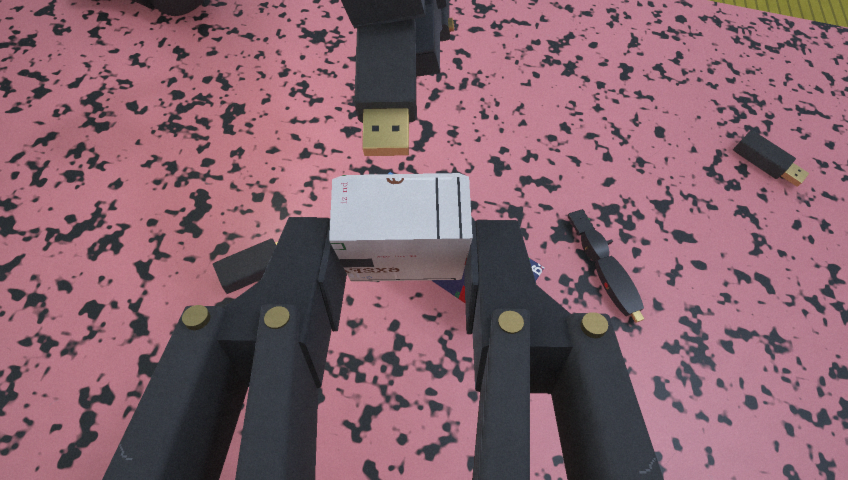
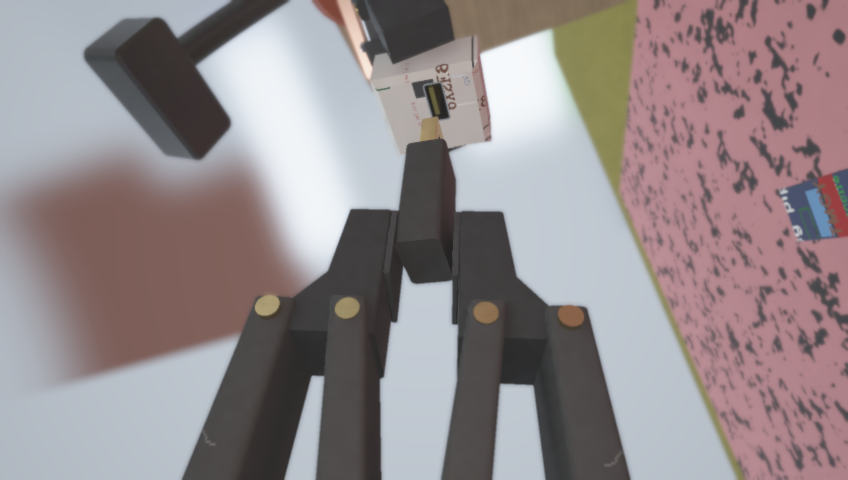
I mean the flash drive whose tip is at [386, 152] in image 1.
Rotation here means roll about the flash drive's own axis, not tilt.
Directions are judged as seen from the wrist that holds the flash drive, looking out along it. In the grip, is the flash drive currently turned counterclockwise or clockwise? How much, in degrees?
11.7 degrees counterclockwise
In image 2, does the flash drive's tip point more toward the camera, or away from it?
away
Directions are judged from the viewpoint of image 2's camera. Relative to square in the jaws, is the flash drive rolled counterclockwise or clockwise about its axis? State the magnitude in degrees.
11.7 degrees counterclockwise
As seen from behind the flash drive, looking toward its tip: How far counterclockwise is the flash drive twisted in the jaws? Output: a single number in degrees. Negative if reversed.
11.7
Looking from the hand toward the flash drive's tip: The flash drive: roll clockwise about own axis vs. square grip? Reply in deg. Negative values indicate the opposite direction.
-11.7
